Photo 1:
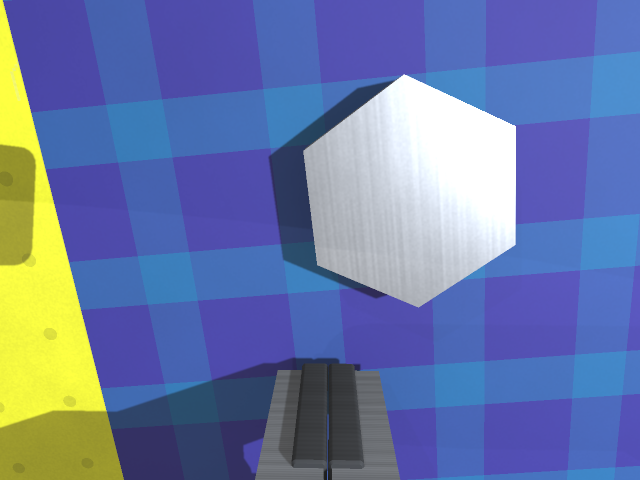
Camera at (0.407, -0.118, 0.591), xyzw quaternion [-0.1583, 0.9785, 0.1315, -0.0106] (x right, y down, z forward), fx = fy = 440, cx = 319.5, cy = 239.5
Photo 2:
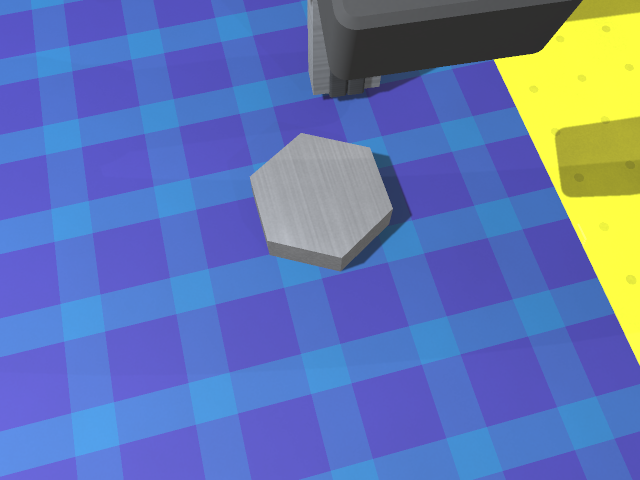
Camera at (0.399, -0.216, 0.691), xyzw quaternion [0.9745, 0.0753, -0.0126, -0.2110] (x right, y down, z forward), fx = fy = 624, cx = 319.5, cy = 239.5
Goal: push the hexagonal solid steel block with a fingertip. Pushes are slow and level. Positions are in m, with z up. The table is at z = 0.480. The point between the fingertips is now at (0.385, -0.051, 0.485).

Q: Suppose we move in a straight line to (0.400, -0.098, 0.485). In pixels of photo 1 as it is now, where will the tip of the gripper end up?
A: (330, 211)

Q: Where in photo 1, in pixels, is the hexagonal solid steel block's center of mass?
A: (407, 194)

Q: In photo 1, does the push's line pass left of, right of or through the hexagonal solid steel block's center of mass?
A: Left of it

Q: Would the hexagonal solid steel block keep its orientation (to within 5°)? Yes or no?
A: No
